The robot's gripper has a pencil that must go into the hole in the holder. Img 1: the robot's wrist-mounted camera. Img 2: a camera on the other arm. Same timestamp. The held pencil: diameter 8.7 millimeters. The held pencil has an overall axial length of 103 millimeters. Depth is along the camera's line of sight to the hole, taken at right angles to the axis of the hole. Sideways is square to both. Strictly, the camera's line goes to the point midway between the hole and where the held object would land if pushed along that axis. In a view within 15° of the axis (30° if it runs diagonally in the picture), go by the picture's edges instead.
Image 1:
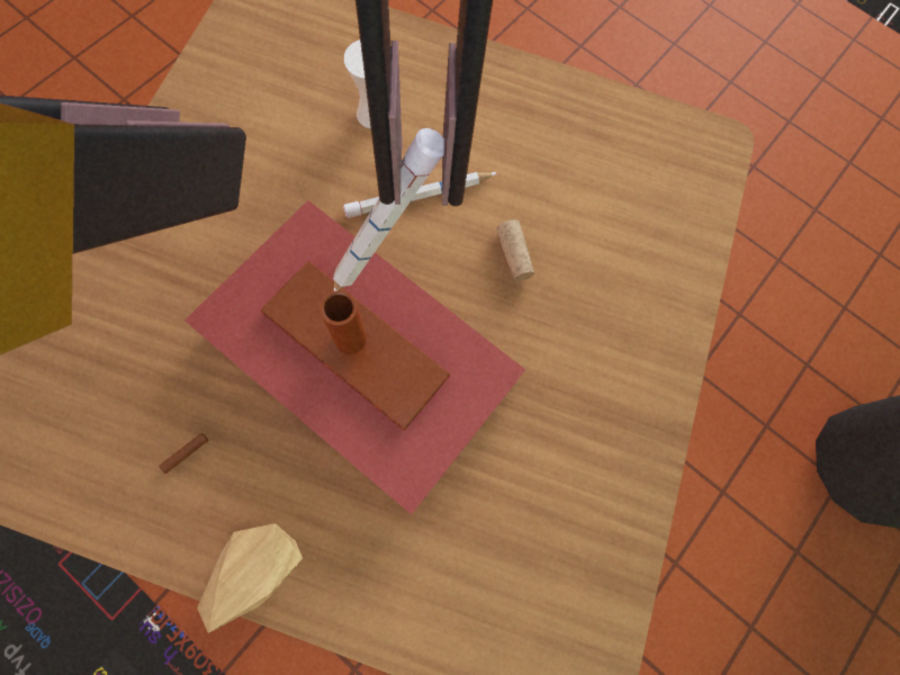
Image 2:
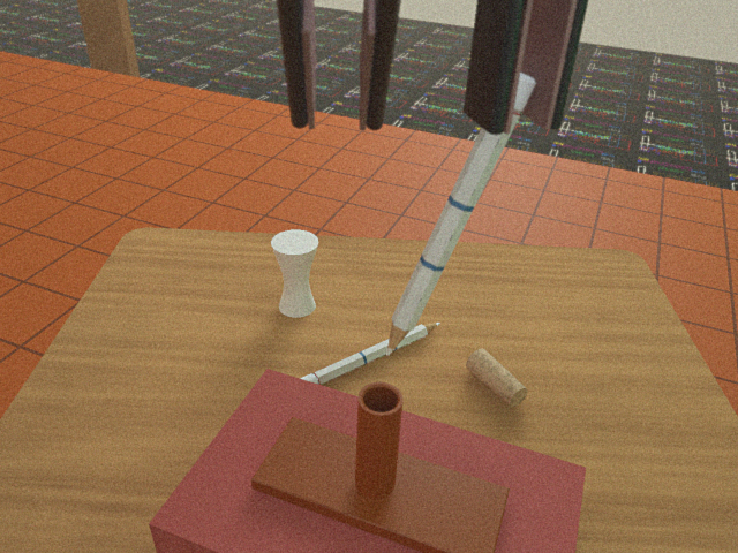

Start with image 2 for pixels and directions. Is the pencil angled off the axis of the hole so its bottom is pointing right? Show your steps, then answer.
Bottom at (387, 354)
50 mm back along its center line: (446, 232)
If it were straight, that would be at (396, 234)
The difference has a component of 51.8 px right
At about 3.17 px/mm, that's 51.8 / 3.17 = 16.3 mm
Its rear end leans asin(16.3 / 50) = 19° that way, so its bottom points left
So: no

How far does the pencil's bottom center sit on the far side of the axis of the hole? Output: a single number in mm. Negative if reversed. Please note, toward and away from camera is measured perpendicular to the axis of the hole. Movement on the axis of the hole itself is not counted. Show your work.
Image 2: bottom at (387, 354), hole at (380, 398)
Image 1: bottom at (335, 290), hole at (338, 307)
Let g be the gap along the axis, d the offset away from image 2's camera, and s the offset to the right in image 2
s ≈ 1.4 mm
In image 2 it looks 15.2 mm out along the axis: 0.7 g + 0.72 d = 15.2
In image 1 it looks 1.4 mm across the axis (right is positive): 0.7 d + 0.71 s = 1.4
Solving: g = 21.1 mm, d = 0.6 mm
So: 0.6

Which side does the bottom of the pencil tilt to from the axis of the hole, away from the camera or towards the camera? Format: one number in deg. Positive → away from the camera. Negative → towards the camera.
-11
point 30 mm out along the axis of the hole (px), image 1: (328, 281)
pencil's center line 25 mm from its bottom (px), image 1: (351, 265)
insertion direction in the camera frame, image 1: [-0.06, 0.29, 0.96]
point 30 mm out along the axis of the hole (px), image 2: (384, 336)
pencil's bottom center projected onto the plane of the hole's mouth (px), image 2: (384, 397)
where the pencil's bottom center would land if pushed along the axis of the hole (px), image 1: (341, 307)

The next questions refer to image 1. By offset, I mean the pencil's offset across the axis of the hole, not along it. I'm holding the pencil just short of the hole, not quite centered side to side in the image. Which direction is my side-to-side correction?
Leftward.

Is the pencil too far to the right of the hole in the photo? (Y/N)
Y
